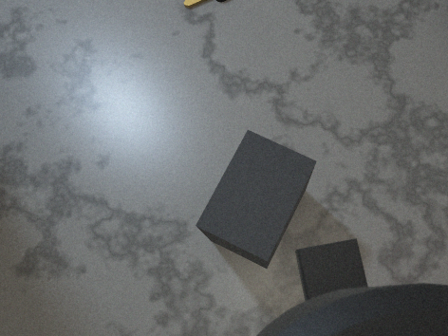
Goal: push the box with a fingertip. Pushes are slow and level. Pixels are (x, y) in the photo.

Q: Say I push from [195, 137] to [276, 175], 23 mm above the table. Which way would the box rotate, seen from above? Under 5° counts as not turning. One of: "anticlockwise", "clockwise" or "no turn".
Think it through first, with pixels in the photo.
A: In the photo, it goes mostly right.
The center of mass is at [258, 205].
The push's line passes above the center of mass.
Pushing right, above the center of mass, turns it clockwise.
Answer: clockwise
